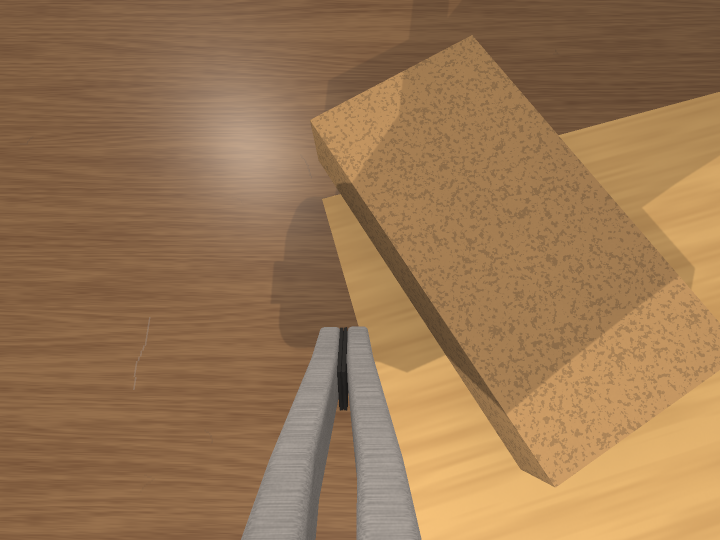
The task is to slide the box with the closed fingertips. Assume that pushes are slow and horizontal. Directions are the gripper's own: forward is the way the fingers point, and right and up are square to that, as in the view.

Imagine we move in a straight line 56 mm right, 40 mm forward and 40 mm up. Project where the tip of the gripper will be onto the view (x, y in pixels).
(459, 224)

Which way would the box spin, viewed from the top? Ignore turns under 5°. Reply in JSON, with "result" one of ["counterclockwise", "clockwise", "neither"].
{"result": "clockwise"}

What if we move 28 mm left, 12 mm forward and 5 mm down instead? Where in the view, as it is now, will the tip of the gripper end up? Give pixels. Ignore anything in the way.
(287, 339)
